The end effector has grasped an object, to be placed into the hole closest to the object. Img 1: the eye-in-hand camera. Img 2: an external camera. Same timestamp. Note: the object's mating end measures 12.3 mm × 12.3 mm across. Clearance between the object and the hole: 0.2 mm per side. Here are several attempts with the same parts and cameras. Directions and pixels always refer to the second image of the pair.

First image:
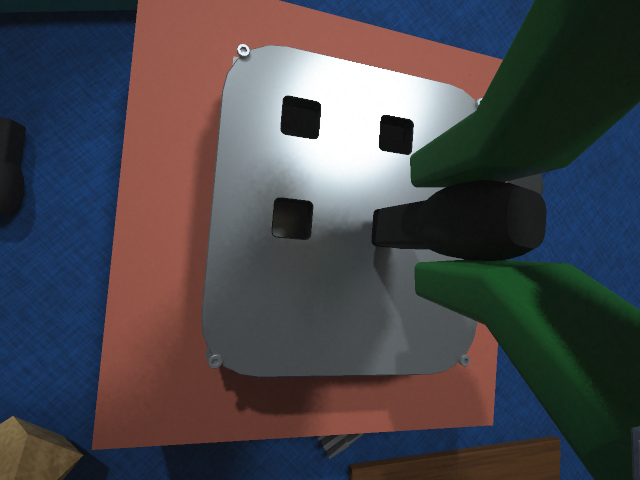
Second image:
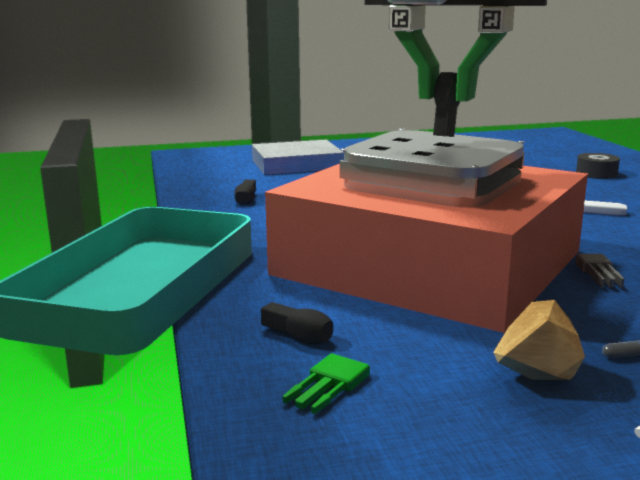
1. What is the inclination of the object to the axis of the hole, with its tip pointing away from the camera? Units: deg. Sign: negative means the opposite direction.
-11
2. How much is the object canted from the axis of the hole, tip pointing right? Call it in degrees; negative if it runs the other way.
-3

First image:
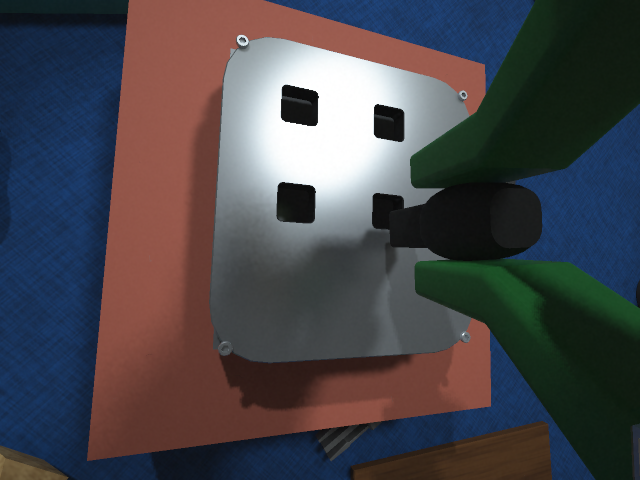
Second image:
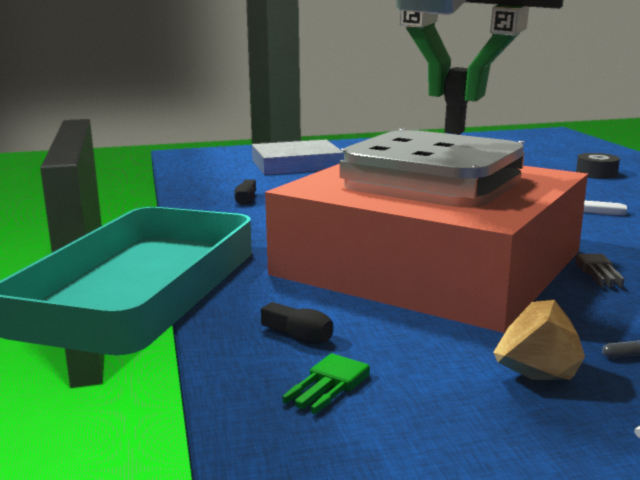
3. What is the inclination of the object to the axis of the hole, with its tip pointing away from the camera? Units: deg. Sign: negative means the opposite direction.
6
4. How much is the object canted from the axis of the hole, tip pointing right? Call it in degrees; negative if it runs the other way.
-2
